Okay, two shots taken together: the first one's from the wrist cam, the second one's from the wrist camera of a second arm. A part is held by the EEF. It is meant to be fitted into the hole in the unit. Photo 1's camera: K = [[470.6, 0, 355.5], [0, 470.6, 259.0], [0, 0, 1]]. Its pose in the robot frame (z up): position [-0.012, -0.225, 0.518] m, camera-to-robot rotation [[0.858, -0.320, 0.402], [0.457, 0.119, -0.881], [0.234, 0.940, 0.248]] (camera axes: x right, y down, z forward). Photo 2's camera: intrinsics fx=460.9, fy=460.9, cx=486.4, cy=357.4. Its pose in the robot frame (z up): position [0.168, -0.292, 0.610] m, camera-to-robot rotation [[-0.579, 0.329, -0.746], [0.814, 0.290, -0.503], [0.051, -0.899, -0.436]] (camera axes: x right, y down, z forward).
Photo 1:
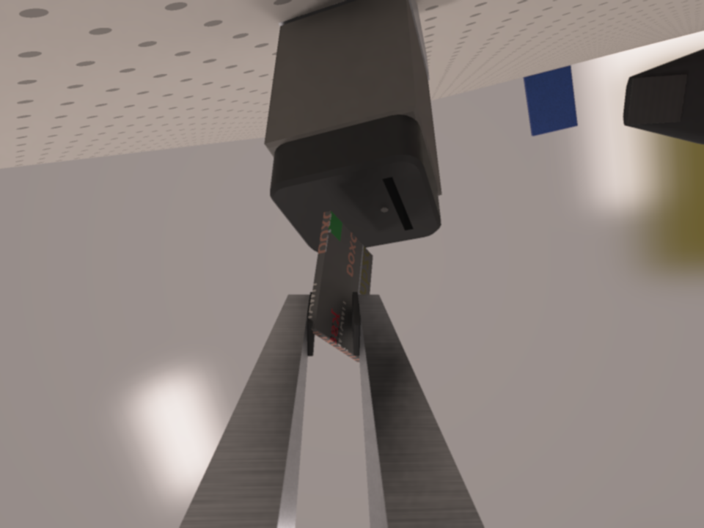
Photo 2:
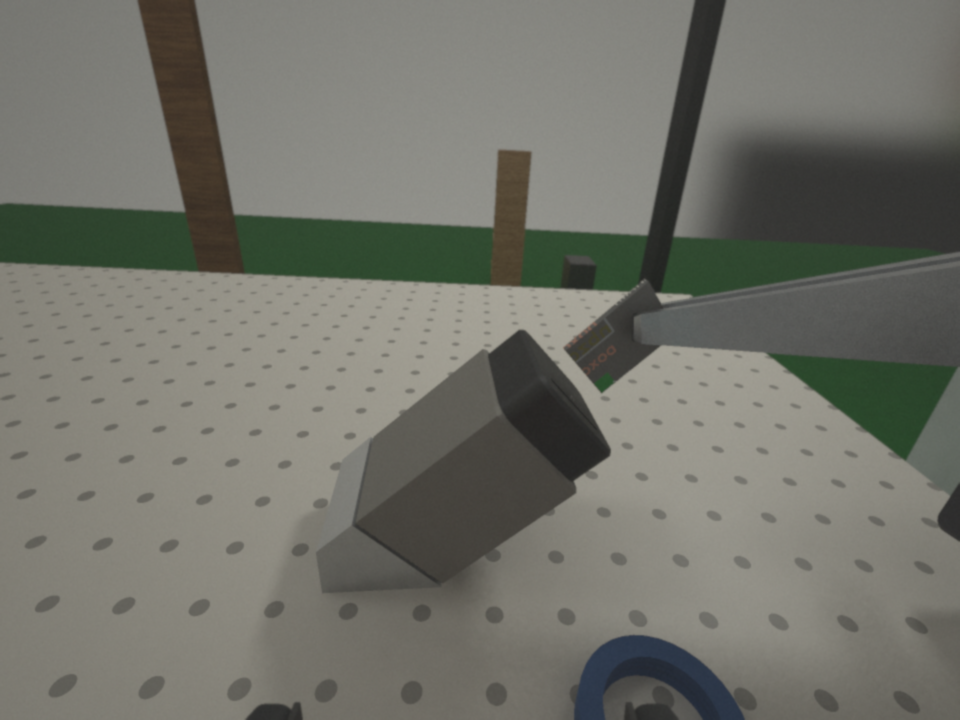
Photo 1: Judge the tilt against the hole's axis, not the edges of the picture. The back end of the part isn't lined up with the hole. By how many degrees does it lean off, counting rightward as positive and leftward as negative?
-5.2°
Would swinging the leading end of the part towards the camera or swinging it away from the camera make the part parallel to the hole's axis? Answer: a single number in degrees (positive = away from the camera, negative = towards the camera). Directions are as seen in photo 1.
1.3
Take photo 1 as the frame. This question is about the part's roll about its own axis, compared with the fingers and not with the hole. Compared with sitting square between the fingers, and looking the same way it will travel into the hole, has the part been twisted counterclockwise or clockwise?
counterclockwise
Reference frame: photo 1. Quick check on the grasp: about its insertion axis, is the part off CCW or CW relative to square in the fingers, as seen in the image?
CCW
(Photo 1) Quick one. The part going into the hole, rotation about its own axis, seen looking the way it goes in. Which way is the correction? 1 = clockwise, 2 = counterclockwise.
1
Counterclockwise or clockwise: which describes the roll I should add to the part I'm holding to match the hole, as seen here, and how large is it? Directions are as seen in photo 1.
Clockwise, 9.6°.
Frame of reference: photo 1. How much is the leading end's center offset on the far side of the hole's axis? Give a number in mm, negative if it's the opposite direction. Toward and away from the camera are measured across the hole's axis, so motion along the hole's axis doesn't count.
3.0
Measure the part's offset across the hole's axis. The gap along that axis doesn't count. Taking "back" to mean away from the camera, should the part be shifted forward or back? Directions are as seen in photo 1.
forward
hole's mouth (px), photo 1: (399, 205)
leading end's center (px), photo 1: (350, 234)
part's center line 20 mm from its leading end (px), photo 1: (342, 301)
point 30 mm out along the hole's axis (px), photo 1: (404, 305)
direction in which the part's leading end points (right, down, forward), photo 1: [0.09, -0.87, 0.49]
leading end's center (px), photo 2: (582, 371)
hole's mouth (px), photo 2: (575, 405)
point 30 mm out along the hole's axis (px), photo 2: (660, 344)
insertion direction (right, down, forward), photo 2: [-0.76, 0.61, 0.22]
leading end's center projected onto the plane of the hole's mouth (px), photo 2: (565, 384)
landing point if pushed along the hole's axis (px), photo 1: (350, 213)
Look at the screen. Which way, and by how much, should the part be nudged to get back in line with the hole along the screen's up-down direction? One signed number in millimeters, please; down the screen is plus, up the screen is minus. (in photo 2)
+7.1 mm
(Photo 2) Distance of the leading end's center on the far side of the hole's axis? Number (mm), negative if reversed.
12.0
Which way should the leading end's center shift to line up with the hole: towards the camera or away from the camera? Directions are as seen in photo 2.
towards
